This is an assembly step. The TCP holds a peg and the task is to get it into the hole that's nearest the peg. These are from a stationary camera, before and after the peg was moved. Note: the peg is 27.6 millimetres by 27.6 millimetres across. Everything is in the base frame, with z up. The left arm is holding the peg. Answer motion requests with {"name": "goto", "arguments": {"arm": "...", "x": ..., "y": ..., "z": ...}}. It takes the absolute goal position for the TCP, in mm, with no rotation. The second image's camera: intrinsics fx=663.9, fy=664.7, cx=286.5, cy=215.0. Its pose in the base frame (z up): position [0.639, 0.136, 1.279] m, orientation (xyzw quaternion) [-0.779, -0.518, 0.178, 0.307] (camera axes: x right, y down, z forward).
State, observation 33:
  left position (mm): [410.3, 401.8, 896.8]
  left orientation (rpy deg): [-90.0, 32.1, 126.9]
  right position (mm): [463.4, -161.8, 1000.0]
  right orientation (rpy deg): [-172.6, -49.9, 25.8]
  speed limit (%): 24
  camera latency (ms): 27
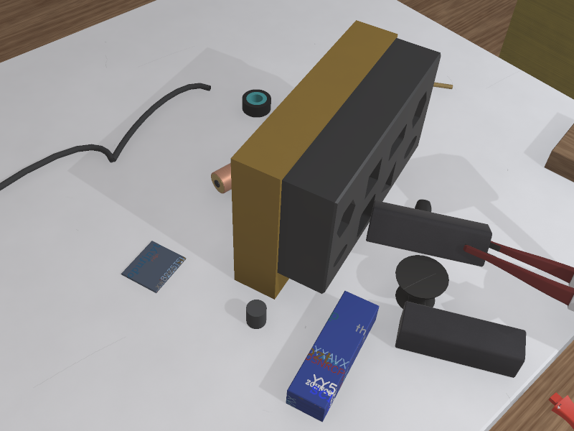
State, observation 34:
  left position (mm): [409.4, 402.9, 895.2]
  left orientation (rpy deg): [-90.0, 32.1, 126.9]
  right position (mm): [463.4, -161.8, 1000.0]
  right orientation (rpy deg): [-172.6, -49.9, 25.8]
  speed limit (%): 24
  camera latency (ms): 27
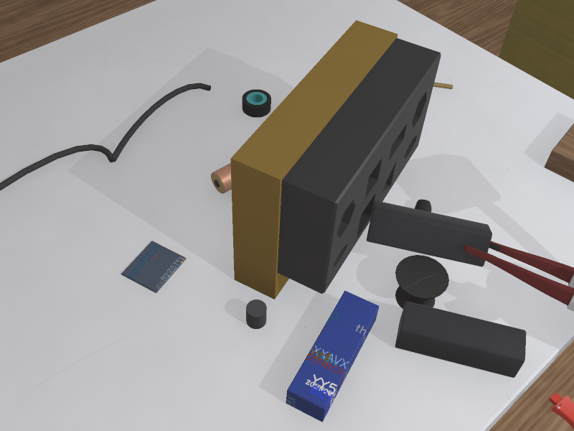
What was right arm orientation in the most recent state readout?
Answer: [-172.6, -49.9, 25.8]
